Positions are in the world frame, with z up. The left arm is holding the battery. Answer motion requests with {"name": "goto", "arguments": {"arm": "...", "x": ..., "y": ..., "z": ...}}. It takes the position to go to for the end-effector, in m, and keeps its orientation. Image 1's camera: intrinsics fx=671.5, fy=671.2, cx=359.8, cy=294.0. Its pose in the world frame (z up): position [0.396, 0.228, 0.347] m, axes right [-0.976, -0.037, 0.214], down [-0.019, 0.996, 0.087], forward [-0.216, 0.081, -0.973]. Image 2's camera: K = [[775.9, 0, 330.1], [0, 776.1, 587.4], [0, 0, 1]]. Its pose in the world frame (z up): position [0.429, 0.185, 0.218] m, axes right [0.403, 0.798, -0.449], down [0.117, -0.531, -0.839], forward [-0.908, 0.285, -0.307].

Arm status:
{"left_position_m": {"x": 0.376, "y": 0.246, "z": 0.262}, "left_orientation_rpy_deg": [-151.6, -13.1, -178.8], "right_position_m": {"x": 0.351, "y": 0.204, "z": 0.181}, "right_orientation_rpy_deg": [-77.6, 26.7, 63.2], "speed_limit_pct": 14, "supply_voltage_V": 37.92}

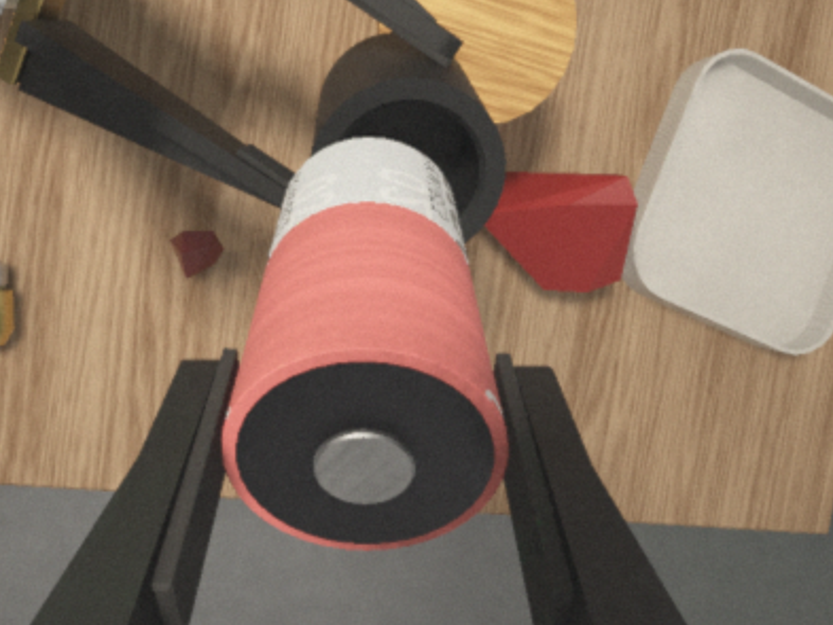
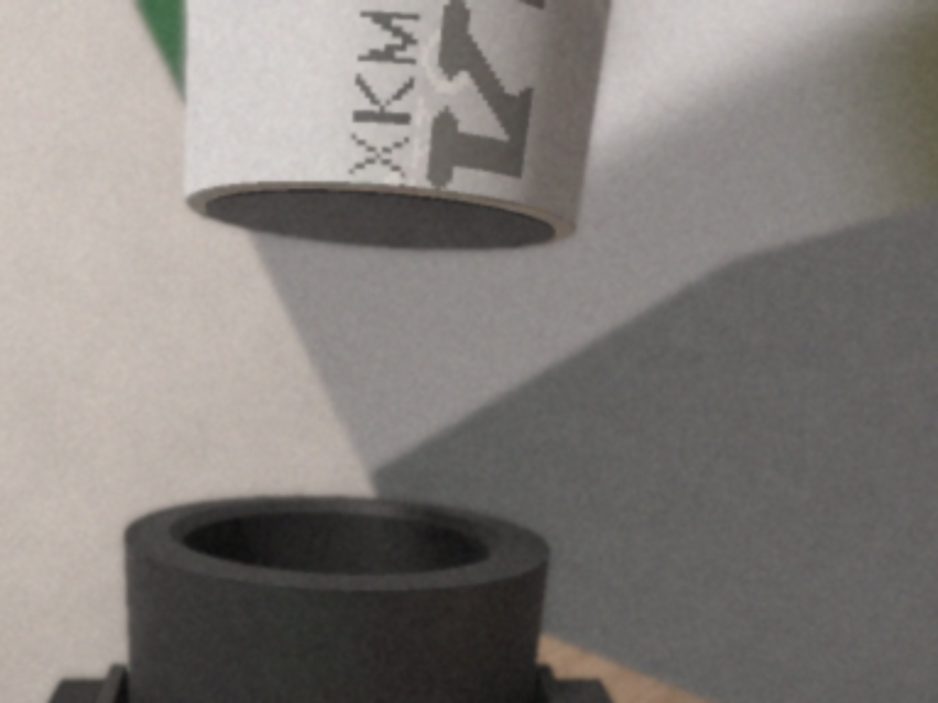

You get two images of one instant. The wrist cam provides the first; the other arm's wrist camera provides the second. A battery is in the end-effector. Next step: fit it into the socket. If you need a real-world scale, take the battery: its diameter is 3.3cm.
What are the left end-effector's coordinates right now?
{"x": 0.376, "y": 0.246, "z": 0.262}

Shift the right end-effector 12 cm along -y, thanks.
{"name": "goto", "arguments": {"arm": "right", "x": 0.351, "y": 0.084, "z": 0.181}}

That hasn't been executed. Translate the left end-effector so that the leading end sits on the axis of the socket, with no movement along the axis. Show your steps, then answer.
Now at {"x": 0.376, "y": 0.246, "z": 0.262}
Move by {"x": -0.010, "y": 0.002, "z": 0.001}
x: 0.376 - 0.010 = 0.366
y: 0.246 + 0.002 = 0.248
z: 0.262 + 0.001 = 0.263
So: {"name": "goto", "arguments": {"arm": "left", "x": 0.366, "y": 0.248, "z": 0.263}}
